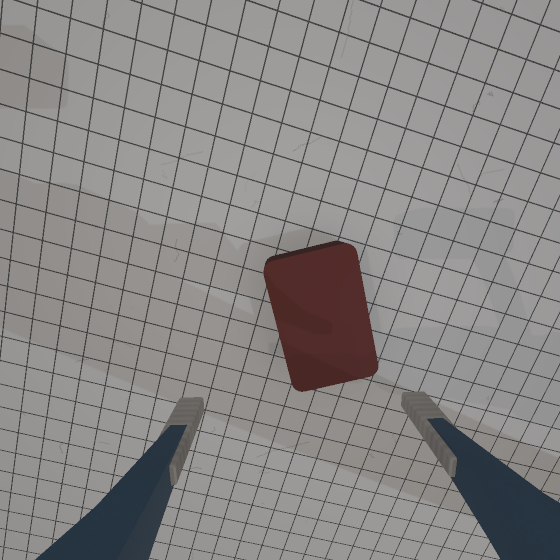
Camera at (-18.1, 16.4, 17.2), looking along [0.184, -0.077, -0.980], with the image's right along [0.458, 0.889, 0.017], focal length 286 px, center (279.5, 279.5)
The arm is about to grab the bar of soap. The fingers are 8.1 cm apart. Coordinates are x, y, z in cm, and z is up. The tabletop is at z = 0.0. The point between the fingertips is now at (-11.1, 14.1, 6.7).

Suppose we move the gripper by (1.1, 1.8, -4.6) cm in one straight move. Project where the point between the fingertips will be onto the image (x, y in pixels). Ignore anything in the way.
(332, 354)

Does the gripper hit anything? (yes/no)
no
